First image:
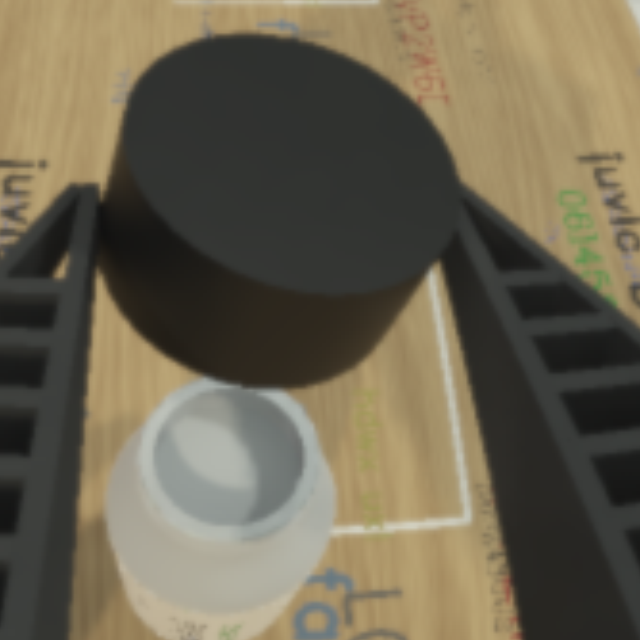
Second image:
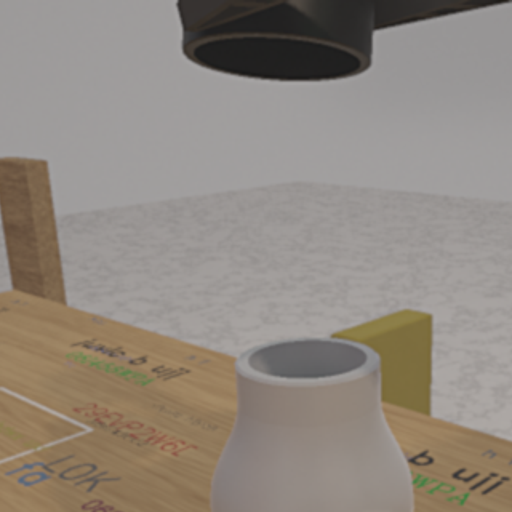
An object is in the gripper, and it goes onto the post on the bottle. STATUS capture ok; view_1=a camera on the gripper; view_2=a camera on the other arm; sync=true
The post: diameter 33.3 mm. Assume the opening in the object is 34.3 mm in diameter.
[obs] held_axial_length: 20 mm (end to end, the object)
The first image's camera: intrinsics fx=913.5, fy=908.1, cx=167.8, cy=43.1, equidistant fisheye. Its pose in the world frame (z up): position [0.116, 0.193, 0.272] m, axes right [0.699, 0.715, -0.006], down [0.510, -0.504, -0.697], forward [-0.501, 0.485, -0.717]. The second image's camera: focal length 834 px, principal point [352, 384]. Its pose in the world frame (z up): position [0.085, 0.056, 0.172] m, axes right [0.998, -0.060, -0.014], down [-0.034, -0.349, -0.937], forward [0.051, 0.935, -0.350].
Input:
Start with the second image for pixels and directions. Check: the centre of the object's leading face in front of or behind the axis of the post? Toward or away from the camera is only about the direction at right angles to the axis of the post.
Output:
behind
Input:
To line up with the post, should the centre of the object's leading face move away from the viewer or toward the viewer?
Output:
toward
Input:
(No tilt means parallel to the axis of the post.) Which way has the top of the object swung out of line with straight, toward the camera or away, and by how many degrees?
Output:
Away from the camera, 13°
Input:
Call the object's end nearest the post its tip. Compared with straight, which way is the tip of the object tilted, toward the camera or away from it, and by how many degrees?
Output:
Toward the camera, 13°
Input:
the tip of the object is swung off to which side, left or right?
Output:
left
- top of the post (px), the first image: [229, 455]
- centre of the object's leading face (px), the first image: [250, 255]
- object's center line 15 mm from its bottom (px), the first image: [285, 176]
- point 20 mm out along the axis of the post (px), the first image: [235, 417]
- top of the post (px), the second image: [307, 358]
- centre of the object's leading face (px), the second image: [278, 60]
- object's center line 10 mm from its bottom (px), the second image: [279, 9]
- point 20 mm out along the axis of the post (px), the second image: [304, 272]
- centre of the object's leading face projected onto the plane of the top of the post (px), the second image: [290, 354]
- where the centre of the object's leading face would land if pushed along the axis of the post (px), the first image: [226, 429]
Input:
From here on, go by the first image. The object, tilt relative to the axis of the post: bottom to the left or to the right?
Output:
left
